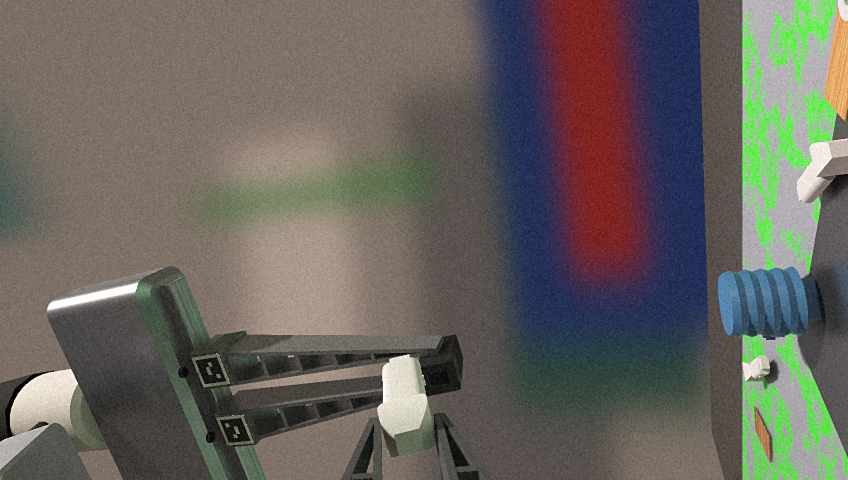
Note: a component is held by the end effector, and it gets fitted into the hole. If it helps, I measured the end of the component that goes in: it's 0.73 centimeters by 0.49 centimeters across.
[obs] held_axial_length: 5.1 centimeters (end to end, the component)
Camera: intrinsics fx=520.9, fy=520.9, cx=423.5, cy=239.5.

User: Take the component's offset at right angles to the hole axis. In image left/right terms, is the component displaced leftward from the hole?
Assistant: Yes
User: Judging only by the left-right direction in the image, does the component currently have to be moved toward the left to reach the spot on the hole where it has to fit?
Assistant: No
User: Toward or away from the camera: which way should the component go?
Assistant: Away from the camera
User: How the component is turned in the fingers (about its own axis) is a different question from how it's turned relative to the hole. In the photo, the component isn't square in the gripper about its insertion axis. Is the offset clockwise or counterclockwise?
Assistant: Counterclockwise
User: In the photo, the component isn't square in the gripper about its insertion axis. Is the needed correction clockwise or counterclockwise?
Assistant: Clockwise
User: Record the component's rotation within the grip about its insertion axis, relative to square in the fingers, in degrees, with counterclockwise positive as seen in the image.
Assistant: +11°
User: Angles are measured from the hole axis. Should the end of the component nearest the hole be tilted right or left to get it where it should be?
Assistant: right
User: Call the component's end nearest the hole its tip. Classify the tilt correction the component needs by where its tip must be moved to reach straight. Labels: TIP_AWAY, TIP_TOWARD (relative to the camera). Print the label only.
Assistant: TIP_TOWARD
